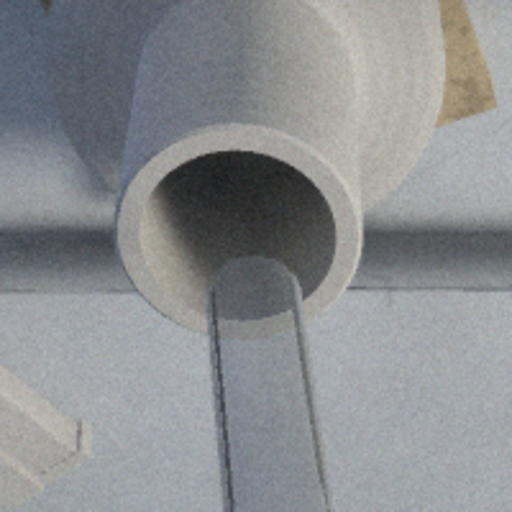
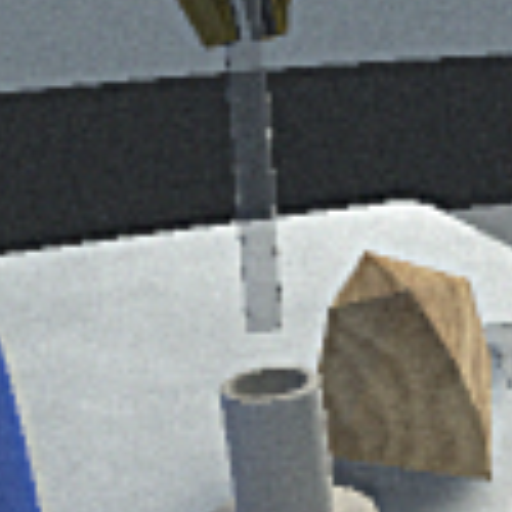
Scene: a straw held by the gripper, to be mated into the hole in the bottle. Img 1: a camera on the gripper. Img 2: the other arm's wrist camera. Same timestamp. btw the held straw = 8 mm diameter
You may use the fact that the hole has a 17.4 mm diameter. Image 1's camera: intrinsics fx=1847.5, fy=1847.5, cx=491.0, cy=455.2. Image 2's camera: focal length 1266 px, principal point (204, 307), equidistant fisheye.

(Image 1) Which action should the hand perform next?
Tilt the straw's rear end 5° left, pivoting on its tip. Then guide it straight in.

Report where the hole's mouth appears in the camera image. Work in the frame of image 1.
(238, 238)

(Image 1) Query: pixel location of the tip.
(253, 297)

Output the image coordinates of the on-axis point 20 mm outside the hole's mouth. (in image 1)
(232, 362)

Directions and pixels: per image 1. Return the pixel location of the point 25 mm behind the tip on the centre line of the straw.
(275, 476)

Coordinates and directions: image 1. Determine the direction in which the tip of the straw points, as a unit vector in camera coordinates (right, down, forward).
[-0.17, -0.59, 0.79]

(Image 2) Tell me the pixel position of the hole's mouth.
(269, 382)

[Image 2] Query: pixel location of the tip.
(264, 327)

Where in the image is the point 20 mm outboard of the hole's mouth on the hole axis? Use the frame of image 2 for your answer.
(257, 294)

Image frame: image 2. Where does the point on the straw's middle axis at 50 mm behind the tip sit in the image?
(248, 94)

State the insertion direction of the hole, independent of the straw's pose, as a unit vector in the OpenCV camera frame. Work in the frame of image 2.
[0.14, 0.95, 0.29]

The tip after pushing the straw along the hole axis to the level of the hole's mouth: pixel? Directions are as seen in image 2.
(271, 379)

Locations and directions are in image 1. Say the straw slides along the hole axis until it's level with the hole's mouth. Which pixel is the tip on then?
(256, 226)
